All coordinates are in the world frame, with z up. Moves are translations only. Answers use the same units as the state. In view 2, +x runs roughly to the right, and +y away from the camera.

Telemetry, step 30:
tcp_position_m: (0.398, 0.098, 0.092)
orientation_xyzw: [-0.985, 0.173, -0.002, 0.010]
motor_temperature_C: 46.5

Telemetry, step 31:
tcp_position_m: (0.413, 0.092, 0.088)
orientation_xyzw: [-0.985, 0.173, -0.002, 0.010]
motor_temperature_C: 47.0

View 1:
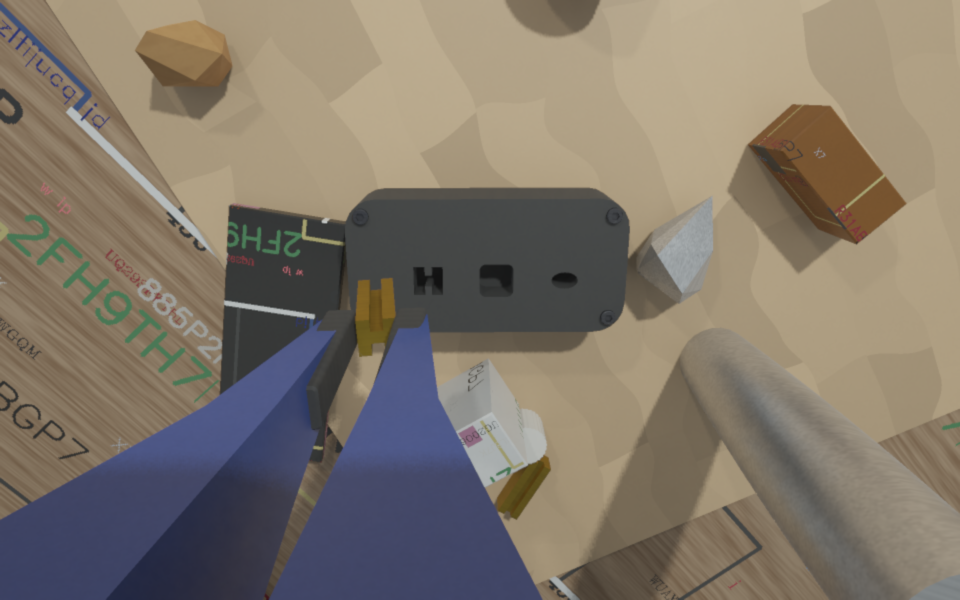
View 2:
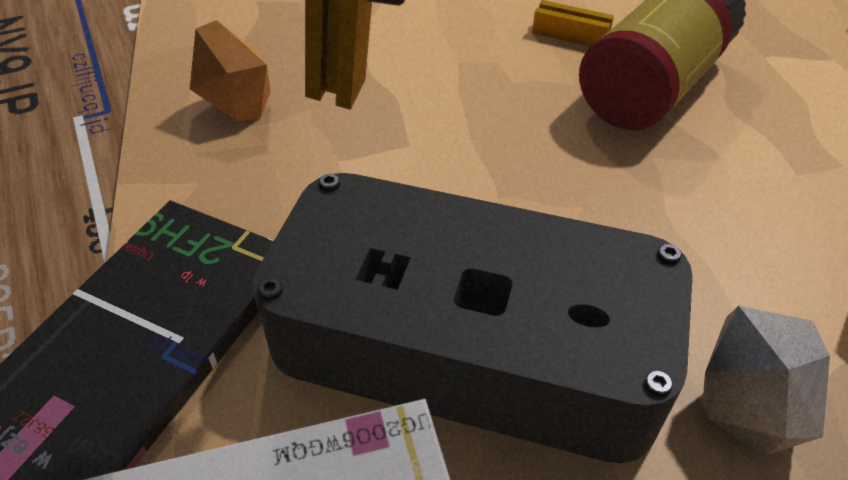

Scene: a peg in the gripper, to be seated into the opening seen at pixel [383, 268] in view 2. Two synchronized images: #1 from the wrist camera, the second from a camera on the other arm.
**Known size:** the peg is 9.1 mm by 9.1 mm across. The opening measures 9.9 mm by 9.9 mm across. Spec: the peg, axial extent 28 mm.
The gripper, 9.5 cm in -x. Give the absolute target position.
(0.318, 0.092, 0.088)

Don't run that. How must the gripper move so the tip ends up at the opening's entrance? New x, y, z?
(0.420, 0.080, 0.047)

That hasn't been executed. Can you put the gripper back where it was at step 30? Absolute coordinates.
(0.398, 0.098, 0.092)
